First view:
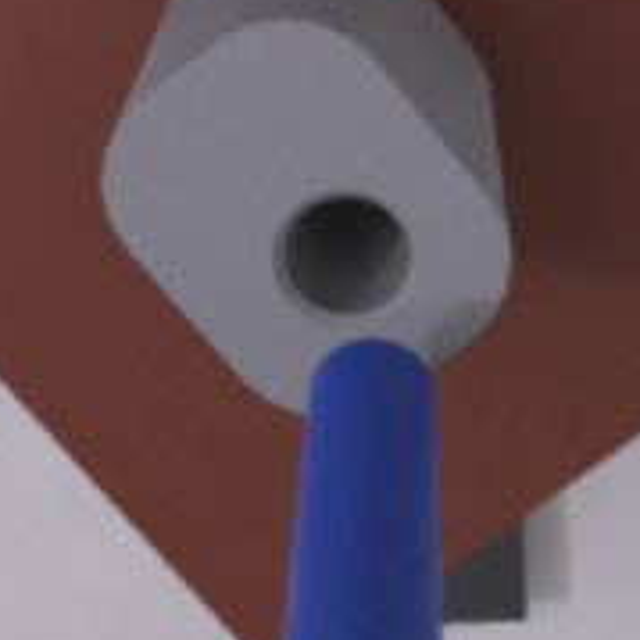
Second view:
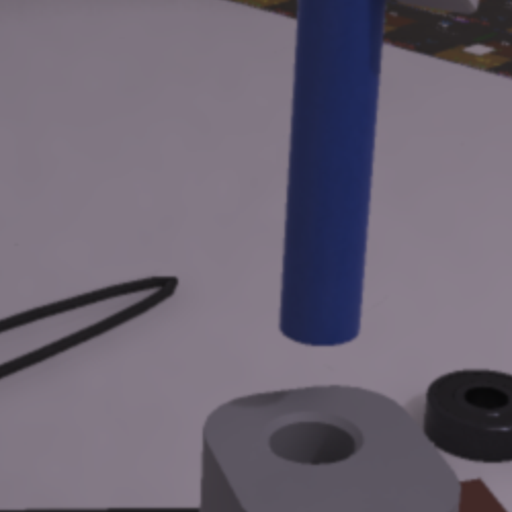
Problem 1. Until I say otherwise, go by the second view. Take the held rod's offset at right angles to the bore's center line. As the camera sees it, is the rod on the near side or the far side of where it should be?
the far side
